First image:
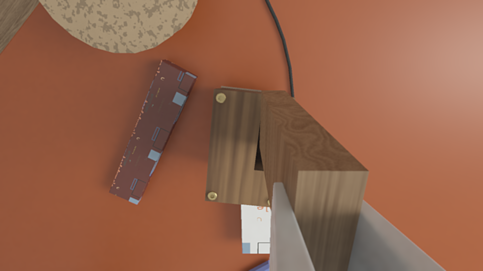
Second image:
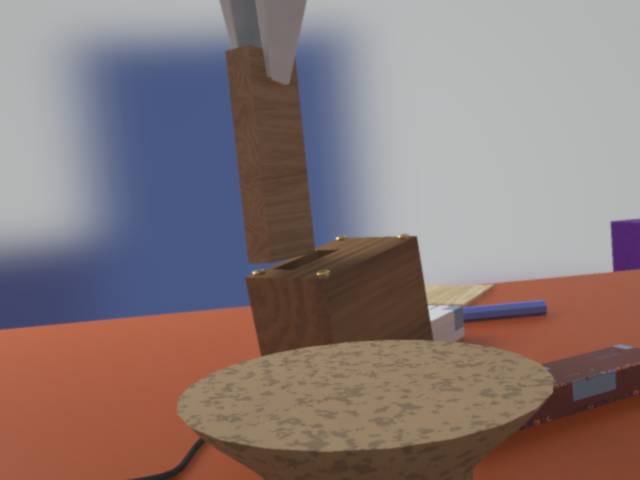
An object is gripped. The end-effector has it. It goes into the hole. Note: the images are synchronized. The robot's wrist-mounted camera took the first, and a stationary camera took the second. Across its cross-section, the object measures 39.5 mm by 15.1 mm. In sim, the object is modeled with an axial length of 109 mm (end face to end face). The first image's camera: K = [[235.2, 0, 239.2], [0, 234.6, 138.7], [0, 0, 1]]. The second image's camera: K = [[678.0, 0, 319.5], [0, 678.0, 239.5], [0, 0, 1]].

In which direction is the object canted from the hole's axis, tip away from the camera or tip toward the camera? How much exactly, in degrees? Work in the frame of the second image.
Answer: toward, 6 deg
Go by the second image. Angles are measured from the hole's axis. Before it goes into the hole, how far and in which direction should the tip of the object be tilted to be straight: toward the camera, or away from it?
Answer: 6° away from the camera
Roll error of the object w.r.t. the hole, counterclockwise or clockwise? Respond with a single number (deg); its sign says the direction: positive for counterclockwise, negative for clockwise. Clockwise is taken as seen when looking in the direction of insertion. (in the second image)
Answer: 6
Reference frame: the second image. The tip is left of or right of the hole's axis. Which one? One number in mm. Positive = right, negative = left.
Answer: -12.4
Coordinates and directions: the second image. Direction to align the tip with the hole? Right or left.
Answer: right
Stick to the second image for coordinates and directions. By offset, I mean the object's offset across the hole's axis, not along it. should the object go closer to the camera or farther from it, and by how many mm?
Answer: farther from the camera, 14.8 mm
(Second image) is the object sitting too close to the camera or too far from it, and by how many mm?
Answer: too close to the camera, 14.8 mm
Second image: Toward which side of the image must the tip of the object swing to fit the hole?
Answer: Right
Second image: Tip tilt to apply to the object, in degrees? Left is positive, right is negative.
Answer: -5°
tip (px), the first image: (271, 119)
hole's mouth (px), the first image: (268, 144)
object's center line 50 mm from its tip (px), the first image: (283, 148)
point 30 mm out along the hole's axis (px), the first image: (274, 157)
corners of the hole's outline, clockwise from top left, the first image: (260, 115), (284, 118), (275, 172), (253, 170)
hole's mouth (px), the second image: (306, 259)
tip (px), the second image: (283, 257)
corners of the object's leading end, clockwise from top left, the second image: (248, 263), (293, 253), (315, 252), (271, 262)
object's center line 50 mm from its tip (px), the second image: (273, 164)
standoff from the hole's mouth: 6.2 mm
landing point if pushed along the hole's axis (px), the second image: (285, 269)
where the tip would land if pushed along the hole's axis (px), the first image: (270, 118)
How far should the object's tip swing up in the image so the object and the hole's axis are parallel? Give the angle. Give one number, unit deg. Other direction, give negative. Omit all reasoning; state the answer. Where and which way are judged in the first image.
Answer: -8
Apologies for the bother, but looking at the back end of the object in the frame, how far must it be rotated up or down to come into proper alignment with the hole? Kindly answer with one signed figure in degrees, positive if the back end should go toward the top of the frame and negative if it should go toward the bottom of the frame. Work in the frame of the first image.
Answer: +8°
